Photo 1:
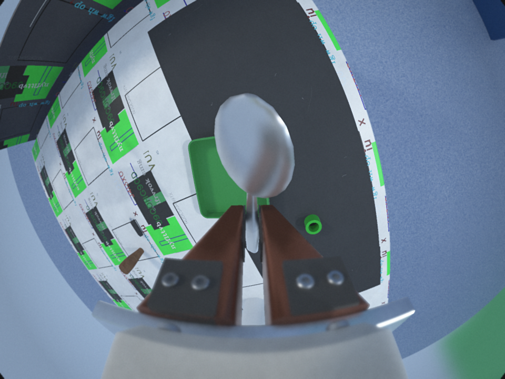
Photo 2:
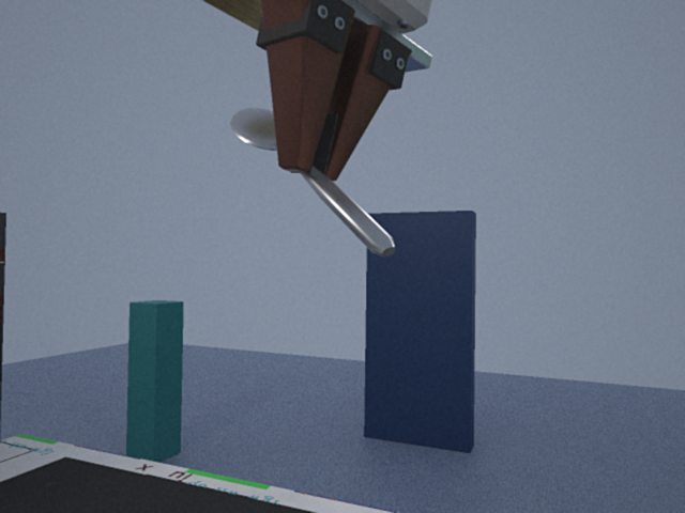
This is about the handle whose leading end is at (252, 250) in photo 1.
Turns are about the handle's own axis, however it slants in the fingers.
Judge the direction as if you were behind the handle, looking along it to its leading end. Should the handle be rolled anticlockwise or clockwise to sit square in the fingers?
Anticlockwise
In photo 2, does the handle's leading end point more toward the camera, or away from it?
Toward
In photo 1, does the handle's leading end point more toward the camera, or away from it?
Away
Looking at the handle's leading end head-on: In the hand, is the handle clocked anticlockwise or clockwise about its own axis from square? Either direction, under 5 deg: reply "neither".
Anticlockwise
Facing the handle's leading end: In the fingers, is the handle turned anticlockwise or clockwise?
Anticlockwise
